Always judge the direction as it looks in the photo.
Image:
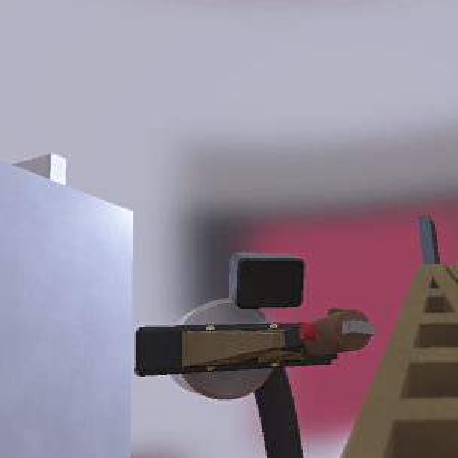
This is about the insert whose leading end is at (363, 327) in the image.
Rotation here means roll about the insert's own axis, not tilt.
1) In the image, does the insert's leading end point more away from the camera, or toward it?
toward

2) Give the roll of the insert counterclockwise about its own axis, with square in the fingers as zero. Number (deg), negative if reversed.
-9
